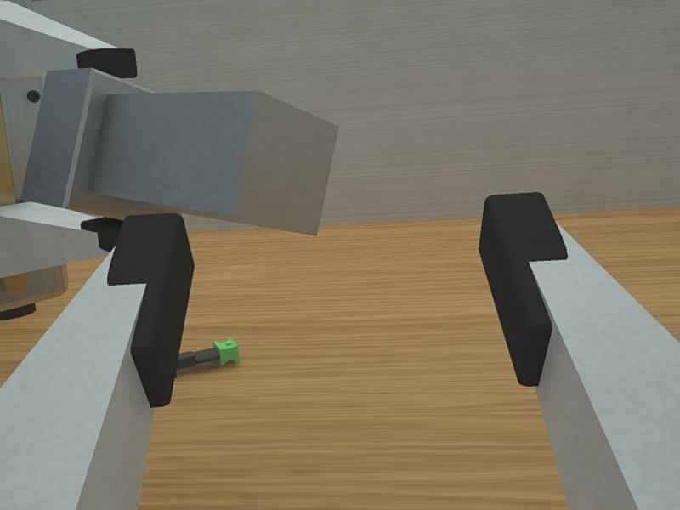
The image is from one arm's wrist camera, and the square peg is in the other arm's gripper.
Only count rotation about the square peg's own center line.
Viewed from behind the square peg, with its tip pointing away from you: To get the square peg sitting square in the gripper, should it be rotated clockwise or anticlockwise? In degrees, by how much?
Clockwise, 19.9°
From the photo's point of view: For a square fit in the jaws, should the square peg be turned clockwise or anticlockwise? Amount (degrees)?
Anticlockwise, 19.9°
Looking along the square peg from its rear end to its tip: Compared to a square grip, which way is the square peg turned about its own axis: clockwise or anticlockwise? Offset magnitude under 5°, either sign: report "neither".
Anticlockwise
